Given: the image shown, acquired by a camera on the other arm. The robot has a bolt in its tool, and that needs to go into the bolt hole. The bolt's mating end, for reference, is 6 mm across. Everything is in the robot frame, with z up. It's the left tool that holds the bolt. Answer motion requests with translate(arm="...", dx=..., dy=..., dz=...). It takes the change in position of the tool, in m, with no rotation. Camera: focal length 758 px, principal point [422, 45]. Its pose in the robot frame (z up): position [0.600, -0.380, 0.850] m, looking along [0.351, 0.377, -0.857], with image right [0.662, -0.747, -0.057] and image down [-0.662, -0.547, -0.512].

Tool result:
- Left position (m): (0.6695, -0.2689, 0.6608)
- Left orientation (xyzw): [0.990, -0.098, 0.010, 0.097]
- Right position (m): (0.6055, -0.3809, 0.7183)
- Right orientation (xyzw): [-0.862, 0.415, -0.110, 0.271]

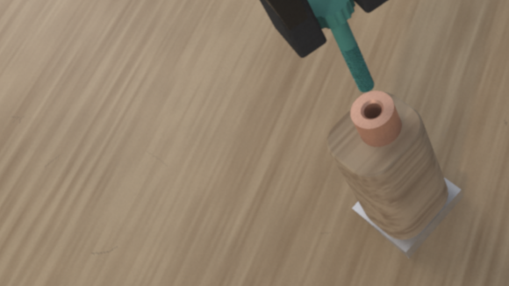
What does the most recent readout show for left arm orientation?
[0.990, -0.098, 0.010, 0.097]
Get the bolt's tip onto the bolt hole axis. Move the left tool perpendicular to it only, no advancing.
translate(arm="left", dx=-0.0029, dy=-0.0025, dz=0.0005)
